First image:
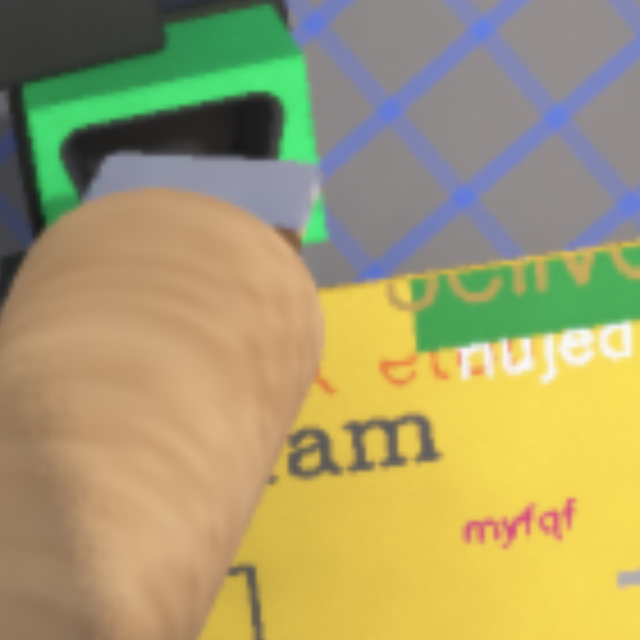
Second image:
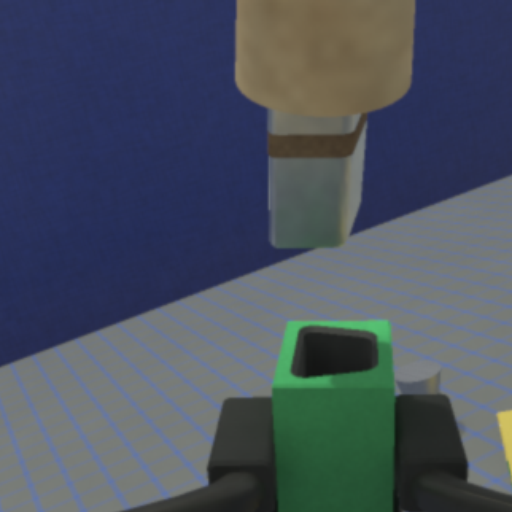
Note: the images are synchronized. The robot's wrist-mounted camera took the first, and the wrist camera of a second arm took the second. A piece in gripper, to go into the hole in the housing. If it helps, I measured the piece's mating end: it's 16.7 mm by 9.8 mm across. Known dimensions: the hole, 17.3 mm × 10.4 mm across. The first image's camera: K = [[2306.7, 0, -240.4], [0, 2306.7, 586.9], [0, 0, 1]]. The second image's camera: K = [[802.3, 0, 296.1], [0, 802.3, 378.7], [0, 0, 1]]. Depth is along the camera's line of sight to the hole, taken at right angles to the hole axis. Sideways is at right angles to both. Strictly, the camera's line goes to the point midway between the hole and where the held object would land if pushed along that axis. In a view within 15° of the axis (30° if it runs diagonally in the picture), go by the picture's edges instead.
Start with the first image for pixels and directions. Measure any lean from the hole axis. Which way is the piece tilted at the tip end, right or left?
Right
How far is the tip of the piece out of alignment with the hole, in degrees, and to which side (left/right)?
17 degrees, right
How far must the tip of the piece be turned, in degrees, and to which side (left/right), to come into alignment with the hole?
17 degrees, left
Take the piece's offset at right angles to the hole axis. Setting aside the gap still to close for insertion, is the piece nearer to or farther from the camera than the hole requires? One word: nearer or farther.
nearer
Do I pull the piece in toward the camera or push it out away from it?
Push it out away from the camera, 1.9 mm.
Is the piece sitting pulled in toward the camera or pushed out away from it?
Pulled in toward the camera, 1.9 mm.
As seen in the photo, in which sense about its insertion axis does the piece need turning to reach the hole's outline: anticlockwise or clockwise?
anticlockwise
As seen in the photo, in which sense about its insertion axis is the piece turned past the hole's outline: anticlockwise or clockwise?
clockwise
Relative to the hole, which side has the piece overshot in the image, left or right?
Right
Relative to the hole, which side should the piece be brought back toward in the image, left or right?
Left
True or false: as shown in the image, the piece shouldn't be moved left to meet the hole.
False
